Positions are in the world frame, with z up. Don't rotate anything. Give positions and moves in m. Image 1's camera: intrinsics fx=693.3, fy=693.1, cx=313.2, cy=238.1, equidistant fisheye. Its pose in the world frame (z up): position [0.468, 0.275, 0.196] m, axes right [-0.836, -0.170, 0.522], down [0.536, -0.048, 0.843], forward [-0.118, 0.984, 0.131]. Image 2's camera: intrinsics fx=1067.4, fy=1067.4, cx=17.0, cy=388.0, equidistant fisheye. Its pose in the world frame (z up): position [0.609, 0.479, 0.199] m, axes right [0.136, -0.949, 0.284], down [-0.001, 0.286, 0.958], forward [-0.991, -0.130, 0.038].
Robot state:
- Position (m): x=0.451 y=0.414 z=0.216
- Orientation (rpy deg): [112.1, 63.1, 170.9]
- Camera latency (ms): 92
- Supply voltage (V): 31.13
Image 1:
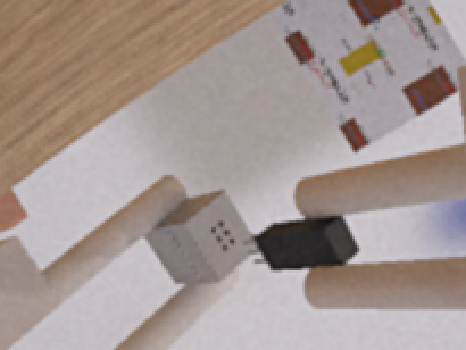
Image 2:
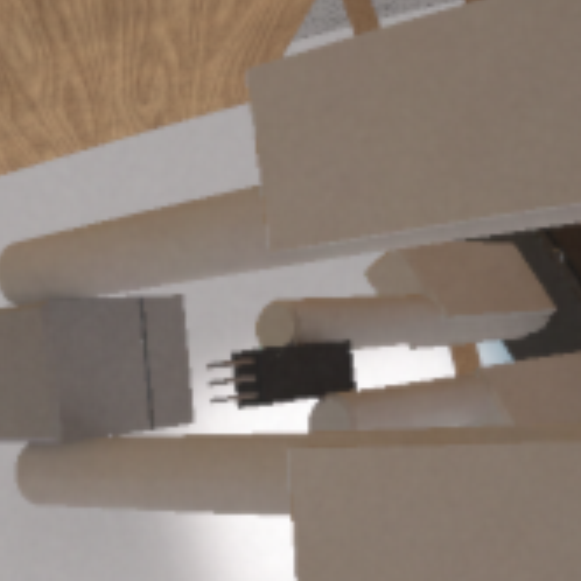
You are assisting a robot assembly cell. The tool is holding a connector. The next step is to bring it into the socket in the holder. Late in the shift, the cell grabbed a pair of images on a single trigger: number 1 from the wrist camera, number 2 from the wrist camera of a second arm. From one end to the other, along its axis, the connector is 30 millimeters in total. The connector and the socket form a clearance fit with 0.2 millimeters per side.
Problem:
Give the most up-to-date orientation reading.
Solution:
[112.1, 63.1, 170.9]
